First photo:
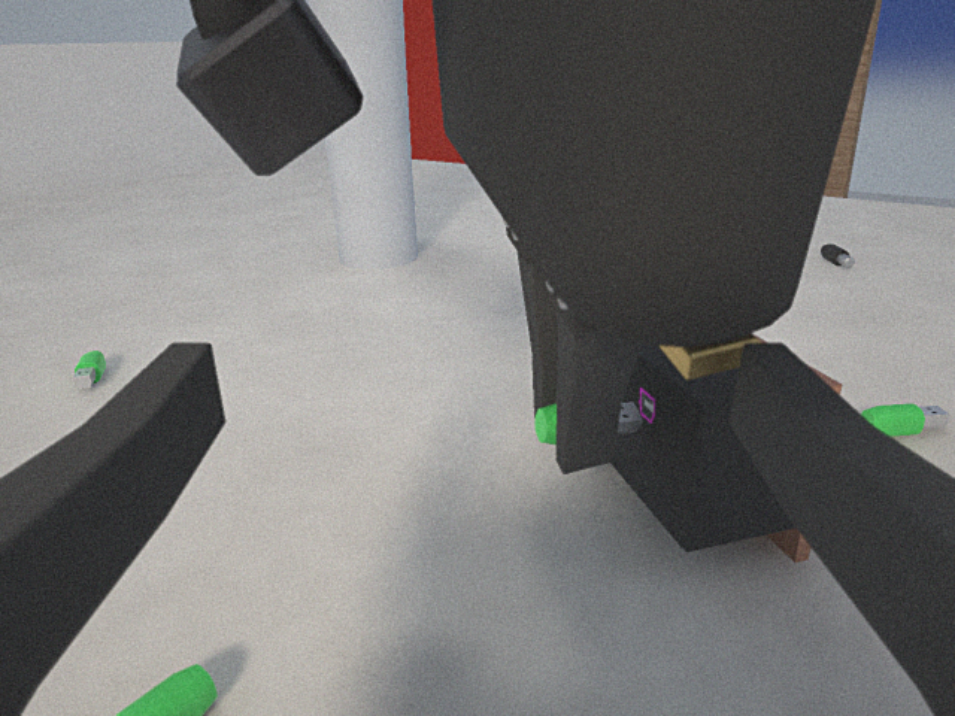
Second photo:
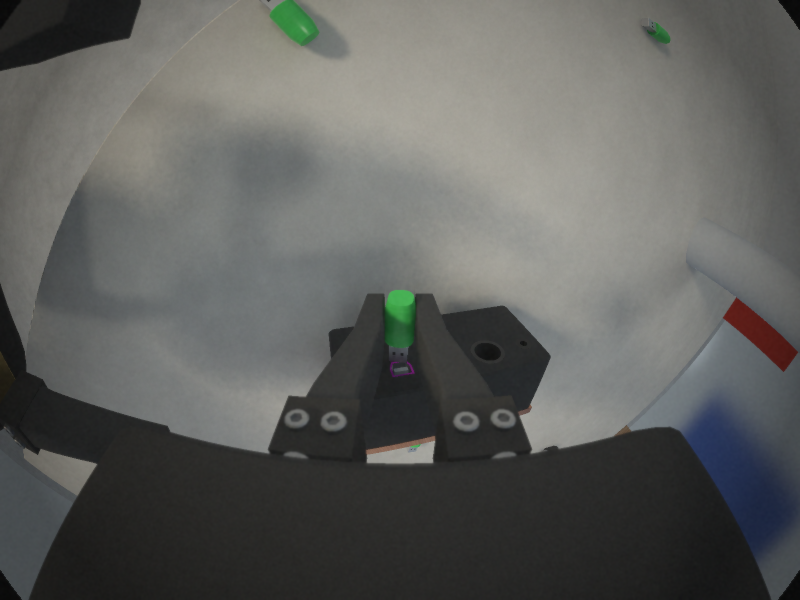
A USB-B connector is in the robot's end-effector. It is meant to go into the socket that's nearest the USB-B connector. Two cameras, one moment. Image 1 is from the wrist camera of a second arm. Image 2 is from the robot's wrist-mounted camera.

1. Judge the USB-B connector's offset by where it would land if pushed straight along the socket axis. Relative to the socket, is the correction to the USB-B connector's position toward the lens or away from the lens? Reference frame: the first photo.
Toward the lens
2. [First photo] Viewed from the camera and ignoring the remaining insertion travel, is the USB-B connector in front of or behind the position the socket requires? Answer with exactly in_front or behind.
behind
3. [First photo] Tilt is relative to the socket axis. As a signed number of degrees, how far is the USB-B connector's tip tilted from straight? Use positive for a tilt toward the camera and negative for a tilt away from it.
-4°
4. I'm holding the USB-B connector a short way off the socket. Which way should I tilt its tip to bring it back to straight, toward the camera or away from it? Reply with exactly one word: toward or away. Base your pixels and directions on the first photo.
toward
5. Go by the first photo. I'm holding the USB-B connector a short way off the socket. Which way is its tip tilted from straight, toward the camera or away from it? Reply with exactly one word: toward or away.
away
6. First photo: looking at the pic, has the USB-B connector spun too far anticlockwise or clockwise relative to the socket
clockwise
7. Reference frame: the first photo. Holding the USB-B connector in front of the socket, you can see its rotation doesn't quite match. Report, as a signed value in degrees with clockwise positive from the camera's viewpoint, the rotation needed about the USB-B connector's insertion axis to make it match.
-21 degrees
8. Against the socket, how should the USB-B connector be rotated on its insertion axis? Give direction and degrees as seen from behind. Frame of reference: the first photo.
Anticlockwise 21°
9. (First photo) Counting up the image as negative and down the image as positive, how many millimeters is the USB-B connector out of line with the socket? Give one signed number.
+3.2 mm
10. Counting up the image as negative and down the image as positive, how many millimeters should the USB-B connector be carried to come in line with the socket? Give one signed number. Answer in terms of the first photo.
-3.2 mm
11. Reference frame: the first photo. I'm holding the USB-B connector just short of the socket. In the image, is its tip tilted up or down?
Down
